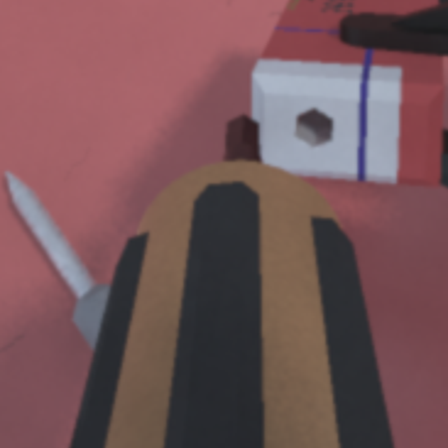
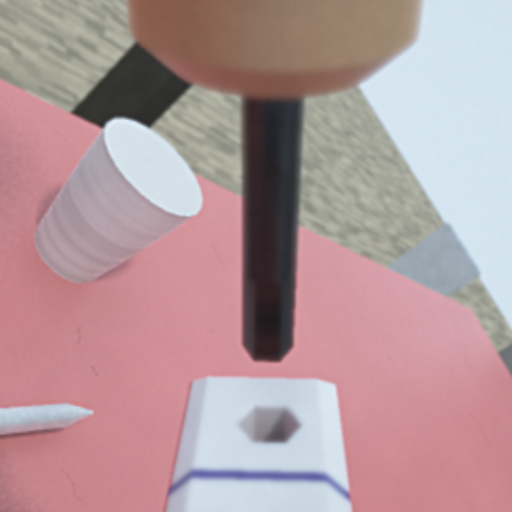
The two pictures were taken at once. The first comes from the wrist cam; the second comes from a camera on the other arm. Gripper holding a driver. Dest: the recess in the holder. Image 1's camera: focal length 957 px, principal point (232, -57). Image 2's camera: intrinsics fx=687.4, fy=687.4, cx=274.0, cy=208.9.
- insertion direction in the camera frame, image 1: [0.19, -0.21, 0.96]

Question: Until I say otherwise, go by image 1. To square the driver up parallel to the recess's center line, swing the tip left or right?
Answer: right
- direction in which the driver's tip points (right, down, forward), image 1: [0.02, -0.21, 0.98]

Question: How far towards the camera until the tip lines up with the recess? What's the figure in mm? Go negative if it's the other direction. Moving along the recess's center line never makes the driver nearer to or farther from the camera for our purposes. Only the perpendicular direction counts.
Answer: +3.3

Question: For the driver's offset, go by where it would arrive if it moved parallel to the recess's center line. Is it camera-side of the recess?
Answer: No.
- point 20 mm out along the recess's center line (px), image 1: (295, 196)

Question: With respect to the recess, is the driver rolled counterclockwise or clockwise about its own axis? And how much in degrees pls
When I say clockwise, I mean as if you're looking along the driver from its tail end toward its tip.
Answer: clockwise, 1°
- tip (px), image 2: (267, 348)
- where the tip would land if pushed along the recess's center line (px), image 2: (267, 362)
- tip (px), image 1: (242, 130)
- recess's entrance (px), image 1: (313, 128)
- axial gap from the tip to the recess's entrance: 1.7 mm
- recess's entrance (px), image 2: (269, 422)
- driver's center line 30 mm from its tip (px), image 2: (273, 63)

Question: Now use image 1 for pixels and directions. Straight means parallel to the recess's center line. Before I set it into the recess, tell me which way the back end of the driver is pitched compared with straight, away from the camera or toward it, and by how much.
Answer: Toward the camera by 3°
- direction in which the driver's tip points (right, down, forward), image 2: [-0.02, 0.86, 0.51]
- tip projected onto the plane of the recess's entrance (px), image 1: (245, 125)

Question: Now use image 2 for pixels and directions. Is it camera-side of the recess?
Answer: No.

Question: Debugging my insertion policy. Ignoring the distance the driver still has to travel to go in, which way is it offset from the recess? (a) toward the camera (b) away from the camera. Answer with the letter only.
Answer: b

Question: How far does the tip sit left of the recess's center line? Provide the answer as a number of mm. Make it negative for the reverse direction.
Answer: +0.3
